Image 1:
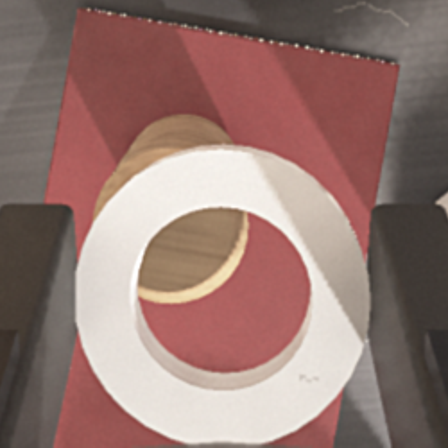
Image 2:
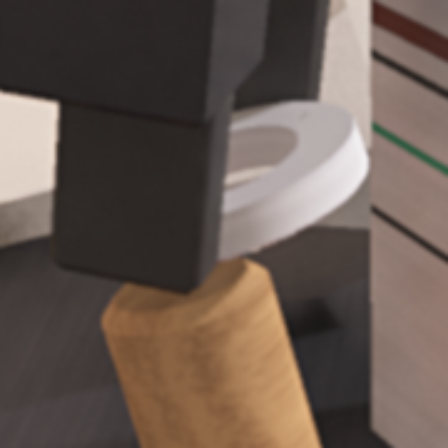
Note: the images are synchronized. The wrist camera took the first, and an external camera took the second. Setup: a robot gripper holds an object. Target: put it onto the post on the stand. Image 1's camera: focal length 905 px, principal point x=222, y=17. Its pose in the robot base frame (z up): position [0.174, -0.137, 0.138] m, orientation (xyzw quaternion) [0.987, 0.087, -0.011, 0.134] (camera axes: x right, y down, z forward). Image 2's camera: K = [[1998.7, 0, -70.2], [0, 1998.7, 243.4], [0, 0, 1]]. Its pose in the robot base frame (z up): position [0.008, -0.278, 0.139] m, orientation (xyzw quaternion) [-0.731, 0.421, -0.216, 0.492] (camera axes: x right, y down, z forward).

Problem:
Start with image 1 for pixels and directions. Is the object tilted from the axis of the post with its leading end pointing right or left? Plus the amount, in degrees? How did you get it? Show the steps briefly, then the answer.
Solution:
Leading end at x=223, y=285
10 mm back along its center line: x=217, y=314
If it were straight, that would be at x=223, y=316
The difference has a component of 6.3 px left
At about 10.33 px/mm, that's 6.3 / 10.33 = 0.6 mm
Its tail end leans asin(0.6 / 10) = 3° that way, so its leading end points right
So: Right, 3 degrees
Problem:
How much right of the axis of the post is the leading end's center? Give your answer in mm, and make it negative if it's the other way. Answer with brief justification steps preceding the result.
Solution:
Leading end at x=223, y=285, post at x=169, y=229
Gap along the axis ≈ 5.3 mm
Pushed straight on, it lands at x=223, y=271
Its miss has a component of 54.1 px right
Scale that way ≈ 8.8 px/mm
Offset = 54.1 / 8.8 = 6.1 mm
So: +6.1
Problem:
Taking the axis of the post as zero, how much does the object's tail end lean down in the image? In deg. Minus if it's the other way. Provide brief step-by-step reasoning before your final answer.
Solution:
Leading end at x=223, y=285
10 mm back along its center line: x=217, y=314
If it were straight, that would be at x=223, y=316
The difference has a component of 2.5 px up in the image
At about 10.32 px/mm, that's 2.5 / 10.32 = 0.2 mm
Its tail end leans asin(0.2 / 10) = 1° that way, so its leading end points down in the image
So: -1
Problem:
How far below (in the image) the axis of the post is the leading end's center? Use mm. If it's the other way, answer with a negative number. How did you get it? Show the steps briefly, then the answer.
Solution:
Leading end at x=223, y=285, post at x=169, y=229
Gap along the axis ≈ 5.3 mm
Pushed straight on, it lands at x=223, y=271
Its miss has a component of 42.1 px down in the image
Scale that way ≈ 8.79 px/mm
Offset = 42.1 / 8.79 = 4.8 mm
So: +4.8
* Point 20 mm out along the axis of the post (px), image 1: x=156, y=281
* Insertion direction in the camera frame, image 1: [0.00, 0.00, 1.00]
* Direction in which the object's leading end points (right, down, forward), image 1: [0.06, 0.02, 1.00]
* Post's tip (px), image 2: x=179, y=282
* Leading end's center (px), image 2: x=225, y=206
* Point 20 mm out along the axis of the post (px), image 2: x=124, y=103
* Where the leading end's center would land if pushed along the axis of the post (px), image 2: x=239, y=252
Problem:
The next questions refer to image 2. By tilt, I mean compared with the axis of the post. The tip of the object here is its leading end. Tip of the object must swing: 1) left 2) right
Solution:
1
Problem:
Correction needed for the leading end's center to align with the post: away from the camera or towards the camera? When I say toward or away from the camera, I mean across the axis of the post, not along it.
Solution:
Towards
